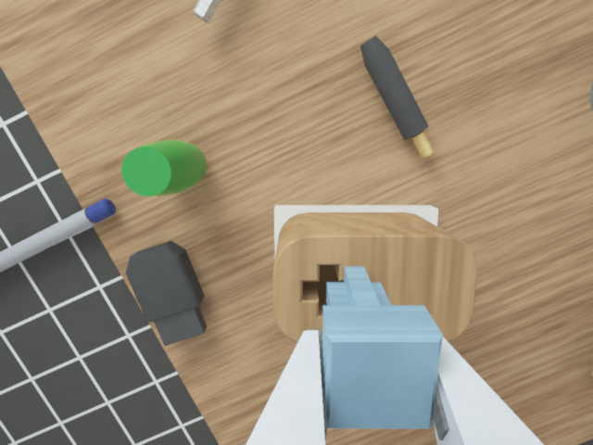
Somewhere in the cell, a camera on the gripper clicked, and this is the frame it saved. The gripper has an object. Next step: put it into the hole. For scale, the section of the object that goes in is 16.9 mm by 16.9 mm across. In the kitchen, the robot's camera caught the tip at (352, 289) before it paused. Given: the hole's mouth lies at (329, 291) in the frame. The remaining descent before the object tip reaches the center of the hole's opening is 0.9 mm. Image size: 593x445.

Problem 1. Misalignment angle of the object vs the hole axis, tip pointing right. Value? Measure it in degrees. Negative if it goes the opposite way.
2

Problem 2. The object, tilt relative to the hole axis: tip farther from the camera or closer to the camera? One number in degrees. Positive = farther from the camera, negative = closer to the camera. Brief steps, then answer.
If it were straight, the object would be seen about 23° from end-on
It's seen about 28° from end-on
Its back end leans 28 - 23 = 5° farther from the camera, so its tip points closer to the camera
Answer: -5
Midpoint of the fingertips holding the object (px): (368, 334)
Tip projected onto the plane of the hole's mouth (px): (352, 288)
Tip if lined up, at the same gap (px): (329, 292)
